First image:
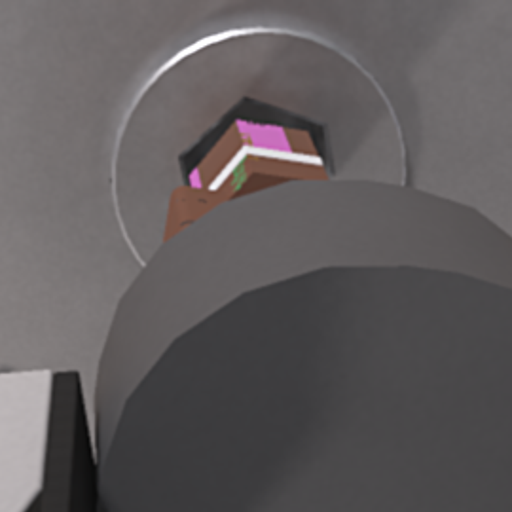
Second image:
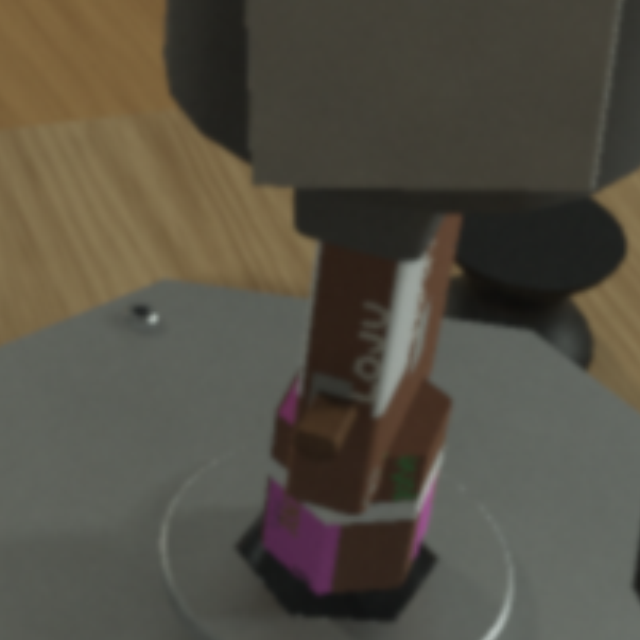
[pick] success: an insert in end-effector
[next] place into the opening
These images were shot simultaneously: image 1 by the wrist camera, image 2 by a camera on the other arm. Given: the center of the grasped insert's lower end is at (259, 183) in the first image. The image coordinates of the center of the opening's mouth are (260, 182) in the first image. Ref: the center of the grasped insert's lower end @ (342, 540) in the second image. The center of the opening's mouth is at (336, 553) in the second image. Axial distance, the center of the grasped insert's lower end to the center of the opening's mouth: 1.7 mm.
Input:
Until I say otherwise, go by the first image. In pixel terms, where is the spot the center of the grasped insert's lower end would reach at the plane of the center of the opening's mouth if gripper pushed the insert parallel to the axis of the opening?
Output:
(257, 179)

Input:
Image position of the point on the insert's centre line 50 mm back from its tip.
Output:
(318, 365)

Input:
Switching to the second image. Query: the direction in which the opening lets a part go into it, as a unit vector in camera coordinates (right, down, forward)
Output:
[-0.03, 0.70, 0.72]

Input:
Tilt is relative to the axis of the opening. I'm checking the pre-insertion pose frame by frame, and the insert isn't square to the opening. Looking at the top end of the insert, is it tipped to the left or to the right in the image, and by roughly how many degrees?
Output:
To the left, about 2.1°

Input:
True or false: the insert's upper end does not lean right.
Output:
true

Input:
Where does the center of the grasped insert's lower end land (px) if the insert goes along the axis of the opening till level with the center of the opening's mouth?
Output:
(340, 551)

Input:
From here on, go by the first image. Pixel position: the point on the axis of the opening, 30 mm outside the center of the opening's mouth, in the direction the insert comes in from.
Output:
(291, 268)

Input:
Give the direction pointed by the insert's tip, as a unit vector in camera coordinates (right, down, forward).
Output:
[-0.12, -0.55, 0.82]

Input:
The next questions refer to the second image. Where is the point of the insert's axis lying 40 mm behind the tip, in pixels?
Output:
(392, 236)

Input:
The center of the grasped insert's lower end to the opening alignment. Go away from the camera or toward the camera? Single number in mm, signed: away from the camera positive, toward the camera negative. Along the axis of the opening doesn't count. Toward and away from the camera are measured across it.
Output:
-0.4

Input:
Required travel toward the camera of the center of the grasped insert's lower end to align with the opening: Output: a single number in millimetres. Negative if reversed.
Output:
0.4

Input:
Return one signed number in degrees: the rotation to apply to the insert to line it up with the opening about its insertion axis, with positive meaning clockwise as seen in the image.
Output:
8.7

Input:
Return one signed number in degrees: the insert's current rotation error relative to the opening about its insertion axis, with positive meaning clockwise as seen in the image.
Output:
-8.7
